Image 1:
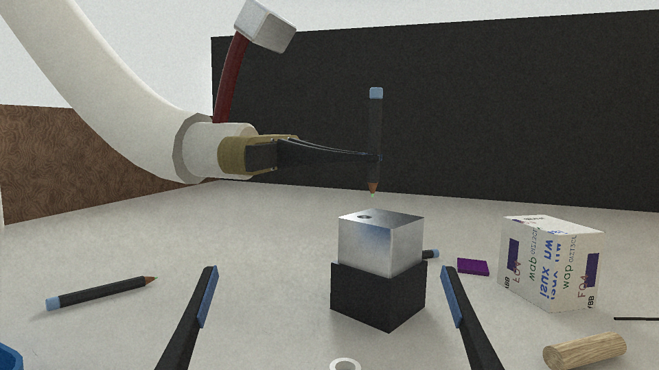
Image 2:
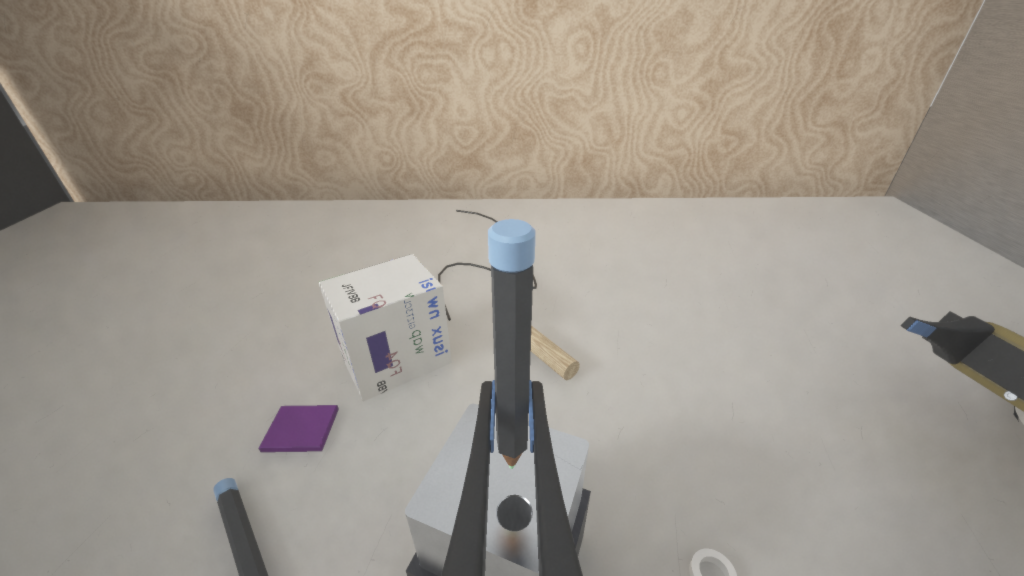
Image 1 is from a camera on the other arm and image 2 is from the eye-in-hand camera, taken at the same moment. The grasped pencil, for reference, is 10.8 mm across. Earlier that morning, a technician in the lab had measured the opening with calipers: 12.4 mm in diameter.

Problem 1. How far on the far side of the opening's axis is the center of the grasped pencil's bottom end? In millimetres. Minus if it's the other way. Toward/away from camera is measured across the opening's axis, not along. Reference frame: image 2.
6
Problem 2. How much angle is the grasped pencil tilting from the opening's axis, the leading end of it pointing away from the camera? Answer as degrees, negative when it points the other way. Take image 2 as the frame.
0
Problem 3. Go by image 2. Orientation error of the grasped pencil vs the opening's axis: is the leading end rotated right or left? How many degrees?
0°
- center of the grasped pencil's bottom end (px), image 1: (372, 197)
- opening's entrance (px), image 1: (364, 216)
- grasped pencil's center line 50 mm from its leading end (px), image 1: (374, 138)
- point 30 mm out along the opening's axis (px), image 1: (365, 182)
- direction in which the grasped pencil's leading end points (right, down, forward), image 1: [-0.02, 0.99, 0.16]
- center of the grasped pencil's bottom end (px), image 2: (511, 467)
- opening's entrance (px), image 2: (514, 512)
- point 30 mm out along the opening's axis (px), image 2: (513, 462)
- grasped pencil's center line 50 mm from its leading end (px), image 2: (511, 361)
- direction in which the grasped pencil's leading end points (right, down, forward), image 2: [0.00, 0.82, 0.57]
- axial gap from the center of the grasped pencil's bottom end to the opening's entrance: 18 mm
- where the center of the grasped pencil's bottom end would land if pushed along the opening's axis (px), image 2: (512, 496)
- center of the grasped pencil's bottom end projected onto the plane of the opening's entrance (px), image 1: (371, 217)
